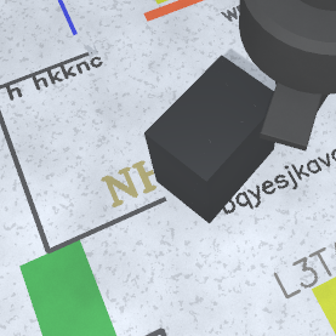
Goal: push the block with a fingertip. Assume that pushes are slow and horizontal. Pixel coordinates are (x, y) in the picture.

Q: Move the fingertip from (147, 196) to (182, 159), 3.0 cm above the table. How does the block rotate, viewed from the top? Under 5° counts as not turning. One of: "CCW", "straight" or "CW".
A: CW
